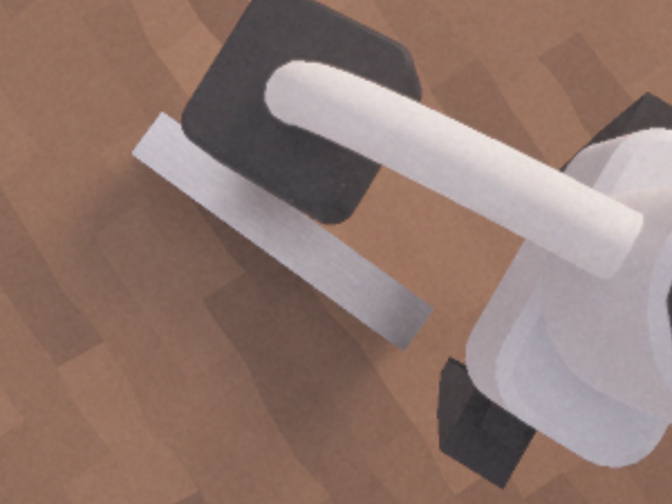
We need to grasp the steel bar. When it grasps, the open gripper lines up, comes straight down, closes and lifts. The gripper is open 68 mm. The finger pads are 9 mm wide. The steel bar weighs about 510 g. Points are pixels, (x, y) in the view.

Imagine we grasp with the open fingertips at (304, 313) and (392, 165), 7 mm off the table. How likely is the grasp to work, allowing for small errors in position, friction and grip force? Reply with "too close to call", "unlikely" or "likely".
likely
